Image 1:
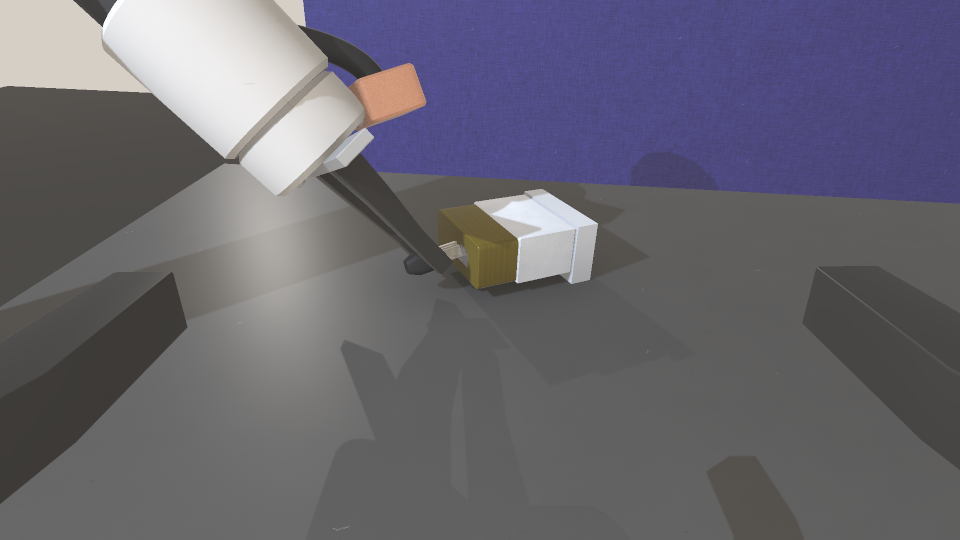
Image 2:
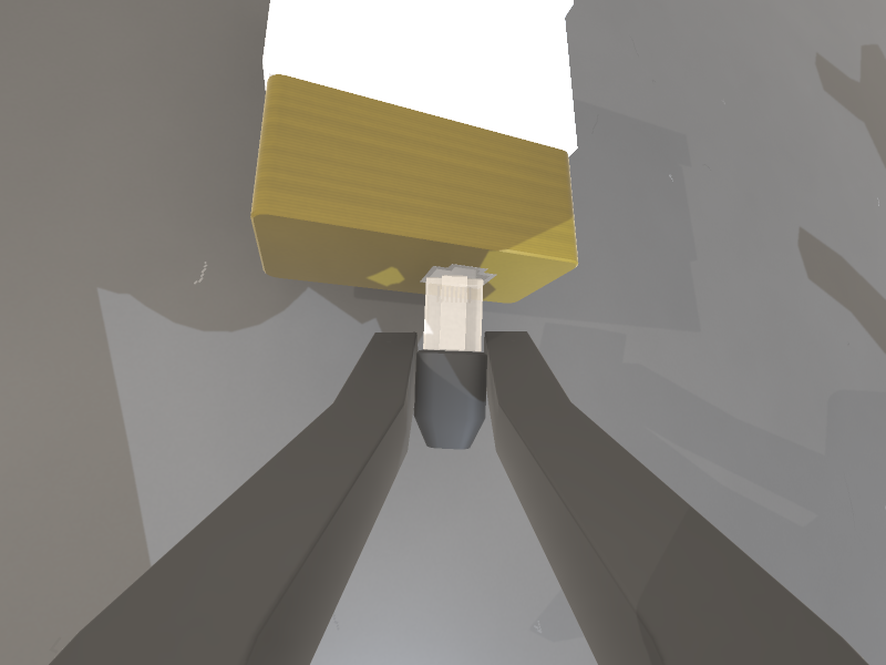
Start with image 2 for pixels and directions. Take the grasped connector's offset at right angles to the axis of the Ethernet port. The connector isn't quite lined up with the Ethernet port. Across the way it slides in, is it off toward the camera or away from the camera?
toward
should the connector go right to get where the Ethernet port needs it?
yes
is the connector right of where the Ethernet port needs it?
no
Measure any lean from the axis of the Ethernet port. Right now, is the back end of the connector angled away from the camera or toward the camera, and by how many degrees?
Away from the camera, 8 degrees
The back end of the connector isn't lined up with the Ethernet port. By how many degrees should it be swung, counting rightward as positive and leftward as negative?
+3°
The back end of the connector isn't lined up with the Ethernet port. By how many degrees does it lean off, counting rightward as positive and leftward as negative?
-3°
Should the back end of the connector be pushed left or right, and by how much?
Right, 3°
